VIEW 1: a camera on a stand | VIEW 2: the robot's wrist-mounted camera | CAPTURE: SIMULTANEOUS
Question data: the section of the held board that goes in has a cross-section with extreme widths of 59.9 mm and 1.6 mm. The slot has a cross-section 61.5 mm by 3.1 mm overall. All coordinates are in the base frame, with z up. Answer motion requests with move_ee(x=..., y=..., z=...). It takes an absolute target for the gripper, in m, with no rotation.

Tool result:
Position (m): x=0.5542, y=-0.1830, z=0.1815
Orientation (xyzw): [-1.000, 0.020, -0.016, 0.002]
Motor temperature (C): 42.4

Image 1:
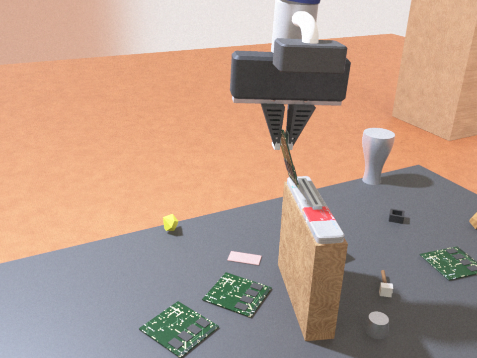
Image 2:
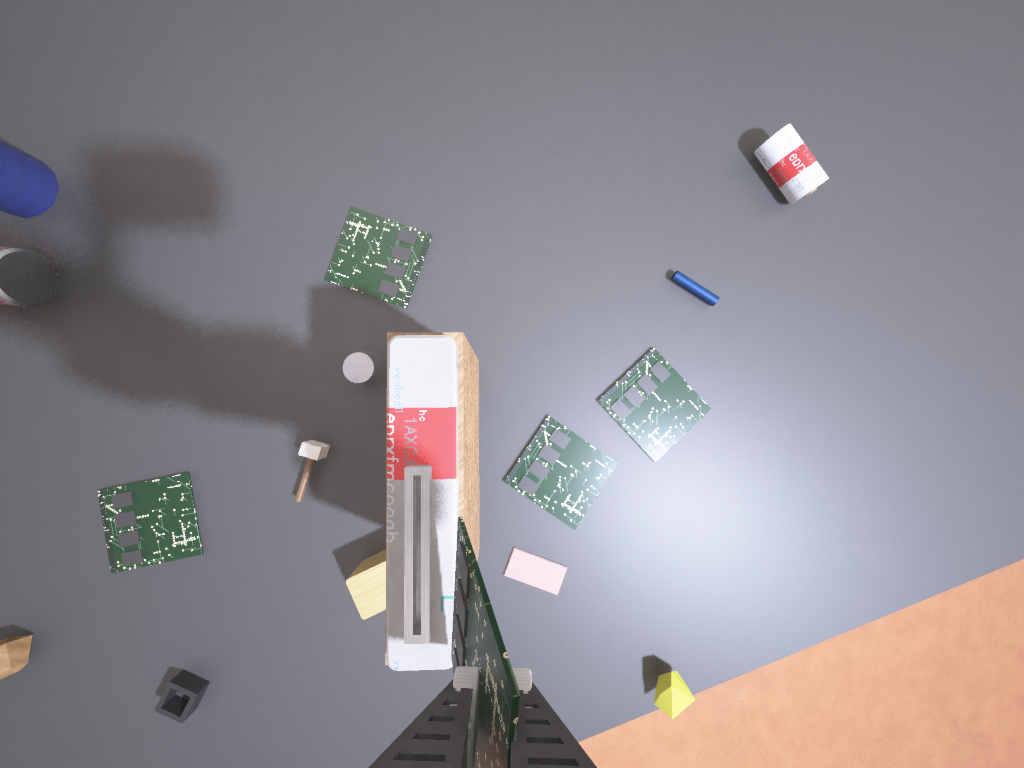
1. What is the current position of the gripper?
x=0.5542, y=-0.1830, z=0.1815
